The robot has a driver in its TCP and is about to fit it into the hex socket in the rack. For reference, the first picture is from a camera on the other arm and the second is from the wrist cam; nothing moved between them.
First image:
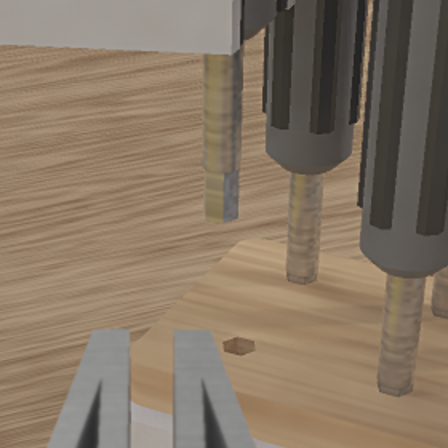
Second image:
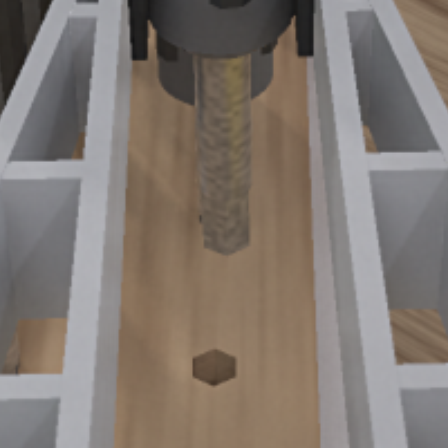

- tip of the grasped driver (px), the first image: (220, 216)
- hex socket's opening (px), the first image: (239, 346)
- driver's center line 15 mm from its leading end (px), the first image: (221, 138)
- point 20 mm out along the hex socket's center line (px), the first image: (241, 253)
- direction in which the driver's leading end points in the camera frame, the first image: [0.01, 0.81, 0.58]
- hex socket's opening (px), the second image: (214, 367)
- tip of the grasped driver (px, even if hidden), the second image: (226, 239)
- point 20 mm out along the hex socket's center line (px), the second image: (211, 264)
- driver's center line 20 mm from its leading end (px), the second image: (223, 120)
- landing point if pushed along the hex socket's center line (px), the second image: (229, 385)
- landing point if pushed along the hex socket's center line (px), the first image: (218, 347)

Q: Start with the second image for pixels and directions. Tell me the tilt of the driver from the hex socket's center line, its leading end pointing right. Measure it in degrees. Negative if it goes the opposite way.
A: 0

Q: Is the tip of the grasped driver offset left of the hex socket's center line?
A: no

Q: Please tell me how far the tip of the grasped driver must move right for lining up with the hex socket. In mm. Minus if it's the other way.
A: -2

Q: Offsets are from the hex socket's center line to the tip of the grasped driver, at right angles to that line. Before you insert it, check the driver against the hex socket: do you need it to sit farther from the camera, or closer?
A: Farther

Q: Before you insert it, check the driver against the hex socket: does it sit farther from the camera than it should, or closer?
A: Closer
